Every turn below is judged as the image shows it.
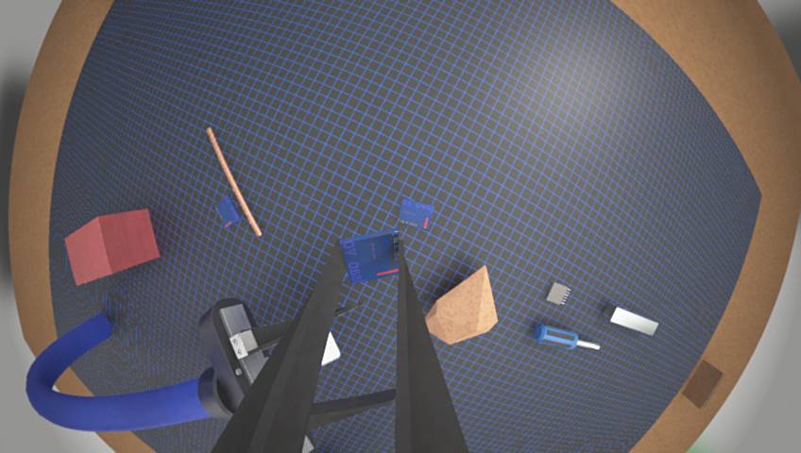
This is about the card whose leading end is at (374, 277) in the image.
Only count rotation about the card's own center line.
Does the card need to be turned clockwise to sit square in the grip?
Yes
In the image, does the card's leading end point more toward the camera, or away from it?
Away
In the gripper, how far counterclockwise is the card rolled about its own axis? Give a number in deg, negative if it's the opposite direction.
16
